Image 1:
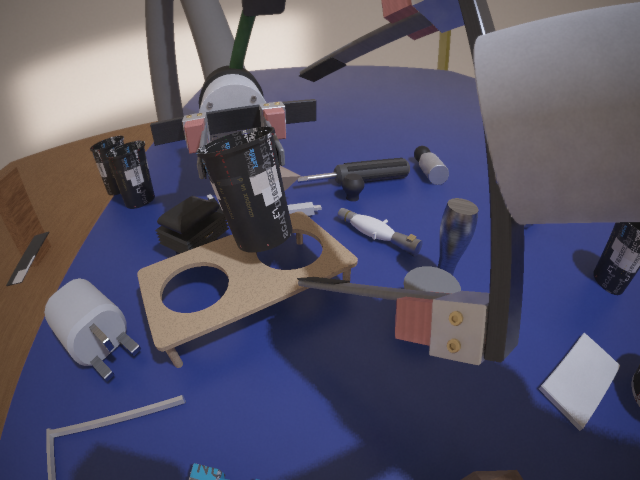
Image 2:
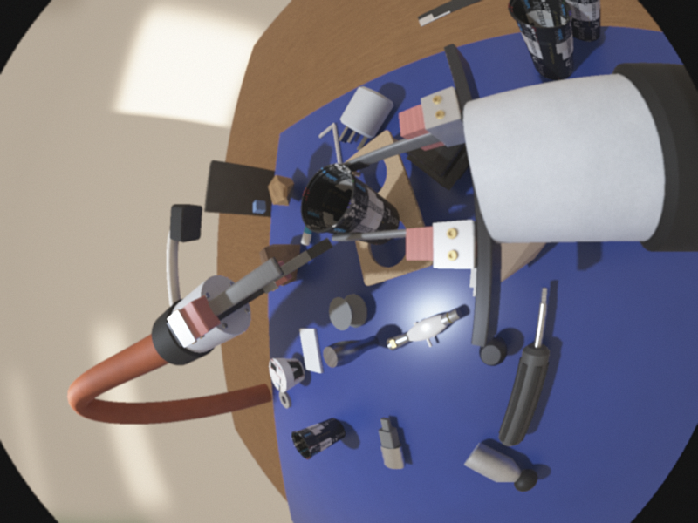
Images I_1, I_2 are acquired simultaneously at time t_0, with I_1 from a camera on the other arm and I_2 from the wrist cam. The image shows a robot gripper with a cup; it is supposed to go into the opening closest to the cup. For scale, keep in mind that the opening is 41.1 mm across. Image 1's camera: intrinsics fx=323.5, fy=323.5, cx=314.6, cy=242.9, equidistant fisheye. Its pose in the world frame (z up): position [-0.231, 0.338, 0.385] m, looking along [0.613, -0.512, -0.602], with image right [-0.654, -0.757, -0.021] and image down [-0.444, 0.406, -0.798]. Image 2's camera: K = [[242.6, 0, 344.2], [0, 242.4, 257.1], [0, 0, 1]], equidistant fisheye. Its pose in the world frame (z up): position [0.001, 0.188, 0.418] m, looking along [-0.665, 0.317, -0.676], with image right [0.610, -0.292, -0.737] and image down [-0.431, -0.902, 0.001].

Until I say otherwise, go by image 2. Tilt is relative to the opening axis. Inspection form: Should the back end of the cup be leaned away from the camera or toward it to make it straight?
The back end should be leaned 6° away from the camera.

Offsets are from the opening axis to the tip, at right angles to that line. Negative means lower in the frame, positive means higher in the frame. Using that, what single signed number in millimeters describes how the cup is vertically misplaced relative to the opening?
+14 mm

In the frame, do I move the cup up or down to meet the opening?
down

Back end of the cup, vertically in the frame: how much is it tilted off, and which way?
10°, up

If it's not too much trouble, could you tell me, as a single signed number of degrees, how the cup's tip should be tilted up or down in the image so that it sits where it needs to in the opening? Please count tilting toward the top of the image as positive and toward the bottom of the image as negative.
+10°

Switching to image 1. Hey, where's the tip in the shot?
[264, 235]

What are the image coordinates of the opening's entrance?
[289, 247]

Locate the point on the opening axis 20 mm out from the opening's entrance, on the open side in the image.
[286, 220]

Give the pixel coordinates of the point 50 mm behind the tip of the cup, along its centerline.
[239, 156]

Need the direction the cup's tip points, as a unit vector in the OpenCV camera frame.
[0.20, 0.83, 0.52]

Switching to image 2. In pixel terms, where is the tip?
[379, 223]

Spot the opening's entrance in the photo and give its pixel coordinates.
[386, 241]

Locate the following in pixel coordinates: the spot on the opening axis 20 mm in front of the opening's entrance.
[370, 240]

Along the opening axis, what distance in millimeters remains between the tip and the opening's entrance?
11 mm

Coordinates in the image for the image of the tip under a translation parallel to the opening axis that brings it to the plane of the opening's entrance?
[388, 224]

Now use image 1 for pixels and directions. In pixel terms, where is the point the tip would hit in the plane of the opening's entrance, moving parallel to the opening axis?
[266, 250]

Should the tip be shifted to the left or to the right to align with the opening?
Right

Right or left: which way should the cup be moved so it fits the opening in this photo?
right

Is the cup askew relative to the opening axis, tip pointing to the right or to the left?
Right

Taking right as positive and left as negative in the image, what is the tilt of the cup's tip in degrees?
9°
